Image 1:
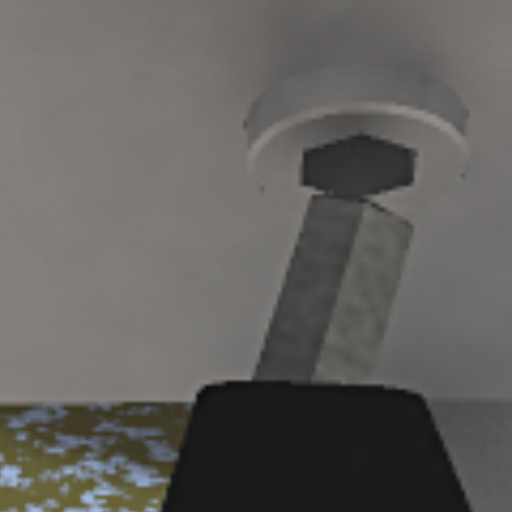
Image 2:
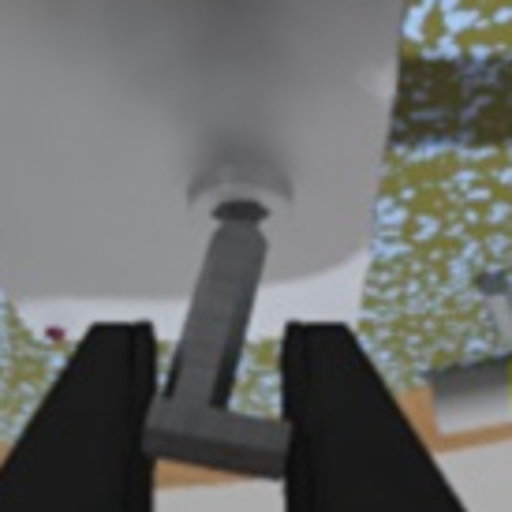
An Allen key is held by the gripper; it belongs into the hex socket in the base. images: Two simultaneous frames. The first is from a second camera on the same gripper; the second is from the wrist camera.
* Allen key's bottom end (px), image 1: (361, 215)
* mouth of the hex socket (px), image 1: (358, 168)
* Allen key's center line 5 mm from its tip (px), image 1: (338, 291)
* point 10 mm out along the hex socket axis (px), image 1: (366, 316)
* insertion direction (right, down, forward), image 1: [-0.01, -0.75, 0.67]
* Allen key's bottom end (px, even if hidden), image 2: (240, 236)
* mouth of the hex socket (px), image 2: (240, 213)
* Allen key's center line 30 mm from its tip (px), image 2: (186, 430)
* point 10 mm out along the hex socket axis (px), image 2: (241, 283)
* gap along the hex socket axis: 3.3 mm
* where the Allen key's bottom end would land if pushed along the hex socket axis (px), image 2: (240, 213)
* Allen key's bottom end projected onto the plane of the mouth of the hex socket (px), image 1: (359, 168)
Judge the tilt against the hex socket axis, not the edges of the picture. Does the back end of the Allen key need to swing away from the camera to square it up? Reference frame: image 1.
No
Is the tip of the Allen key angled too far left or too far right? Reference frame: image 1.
Too far right
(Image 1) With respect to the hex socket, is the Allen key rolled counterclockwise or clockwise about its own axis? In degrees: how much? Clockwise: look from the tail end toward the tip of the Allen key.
clockwise, 4.5°
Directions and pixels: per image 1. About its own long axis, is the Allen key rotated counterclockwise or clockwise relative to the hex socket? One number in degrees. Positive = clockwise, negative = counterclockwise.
4.5
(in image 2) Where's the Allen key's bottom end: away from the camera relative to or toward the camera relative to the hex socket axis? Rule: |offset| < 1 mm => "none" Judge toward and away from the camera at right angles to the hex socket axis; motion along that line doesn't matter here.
none
